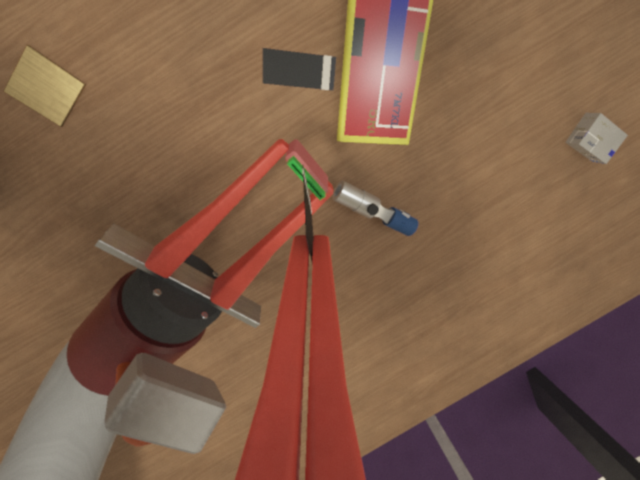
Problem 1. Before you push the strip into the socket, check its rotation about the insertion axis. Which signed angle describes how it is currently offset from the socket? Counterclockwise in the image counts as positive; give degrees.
-28.6°

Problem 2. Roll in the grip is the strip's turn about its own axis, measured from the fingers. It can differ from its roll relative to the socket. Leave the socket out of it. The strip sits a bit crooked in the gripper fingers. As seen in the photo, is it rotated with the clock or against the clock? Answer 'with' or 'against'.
against

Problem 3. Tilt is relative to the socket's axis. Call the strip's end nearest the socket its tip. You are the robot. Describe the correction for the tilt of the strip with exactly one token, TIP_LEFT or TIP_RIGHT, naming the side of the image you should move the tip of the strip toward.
TIP_RIGHT

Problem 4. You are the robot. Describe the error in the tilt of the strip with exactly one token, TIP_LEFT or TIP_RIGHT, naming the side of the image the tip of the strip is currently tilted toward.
TIP_LEFT
